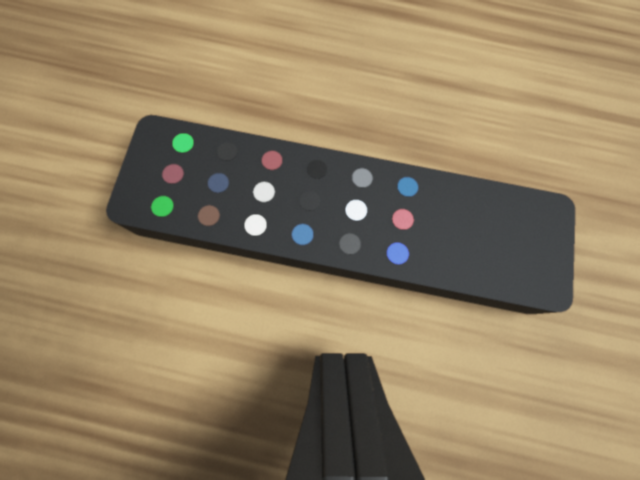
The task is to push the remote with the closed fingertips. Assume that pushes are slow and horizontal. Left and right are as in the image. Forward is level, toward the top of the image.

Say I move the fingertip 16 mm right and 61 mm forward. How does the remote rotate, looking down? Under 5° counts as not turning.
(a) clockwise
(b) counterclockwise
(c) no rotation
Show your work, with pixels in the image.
The push goes from [342, 377] to [384, 194].
In the image, it goes mostly up.
The center of mass is at [342, 215]. Projected to the push's height, it's at [343, 211].
The push's line passes right of the center of mass.
Pushing up, right of the center of mass, turns it counterclockwise.
Answer: b
